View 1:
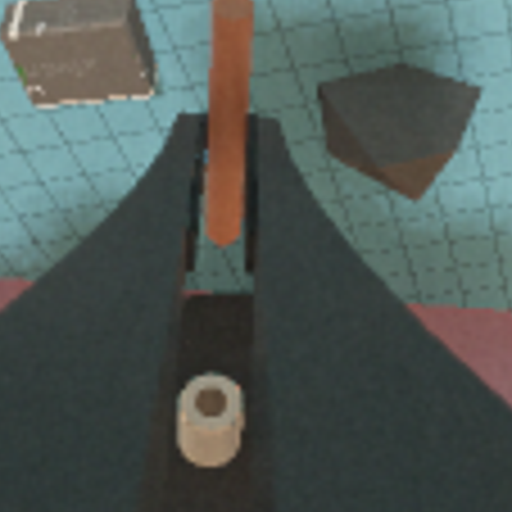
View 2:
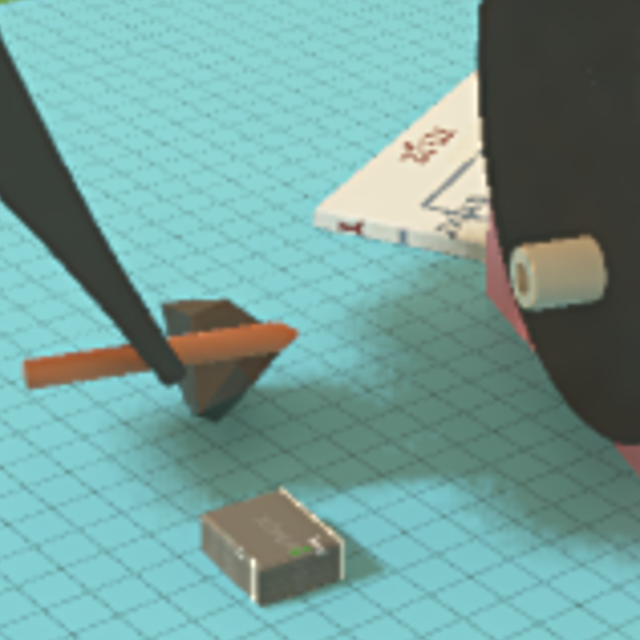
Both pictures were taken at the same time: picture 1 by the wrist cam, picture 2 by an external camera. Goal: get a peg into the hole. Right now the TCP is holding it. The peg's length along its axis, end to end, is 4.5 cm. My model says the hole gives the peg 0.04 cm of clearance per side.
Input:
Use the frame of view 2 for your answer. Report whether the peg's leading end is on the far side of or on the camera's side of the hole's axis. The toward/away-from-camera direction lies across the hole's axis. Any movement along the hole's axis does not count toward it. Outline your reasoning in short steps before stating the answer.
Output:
View 2: tip at [297, 333], hole at [522, 278]
View 1: tip at [222, 241], hole at [211, 401]
Let g be the gap along the axis, d the offset away from view 2's camera, and s the offset downward in view 2
s ≈ 3.5 mm
In view 2 it looks 38.0 mm out along the axis: 0.94 g + 0.35 d = 38.0
In view 1 it looks 0.4 mm across the axis (right is positive): 0.89 d - 0.46 s = 0.4
Solving: g = 39.6 mm, d = 2.3 mm
So: Far side
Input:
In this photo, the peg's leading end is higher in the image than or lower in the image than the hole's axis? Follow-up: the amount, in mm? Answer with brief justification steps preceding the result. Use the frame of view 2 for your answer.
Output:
Tip at [297, 333], hole at [522, 278]
Gap along the axis ≈ 39.7 mm
Pushed straight in, it lands at [520, 299]
Its miss has a component of 20.6 px down in the image
Scale that way ≈ 5.93 px/mm
Offset = 20.6 / 5.93 = 3.5 mm
So: 3.5 mm lower
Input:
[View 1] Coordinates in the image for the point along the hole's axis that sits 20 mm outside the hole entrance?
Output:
[214, 338]
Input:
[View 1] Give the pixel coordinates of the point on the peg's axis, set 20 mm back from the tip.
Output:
[226, 150]
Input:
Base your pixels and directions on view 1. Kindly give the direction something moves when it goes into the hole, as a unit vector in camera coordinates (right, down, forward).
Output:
[-0.06, 0.68, 0.73]
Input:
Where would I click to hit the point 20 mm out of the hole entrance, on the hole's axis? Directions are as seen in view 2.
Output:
[410, 295]
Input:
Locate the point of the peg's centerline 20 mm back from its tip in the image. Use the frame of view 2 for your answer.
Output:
[179, 351]
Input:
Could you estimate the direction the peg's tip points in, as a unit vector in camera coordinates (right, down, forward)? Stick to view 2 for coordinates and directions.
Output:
[0.93, -0.18, 0.31]
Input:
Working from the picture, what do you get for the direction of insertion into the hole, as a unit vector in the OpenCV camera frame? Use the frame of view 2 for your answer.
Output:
[0.93, -0.18, 0.31]
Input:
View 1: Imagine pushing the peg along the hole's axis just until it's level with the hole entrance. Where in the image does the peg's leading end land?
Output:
[214, 379]
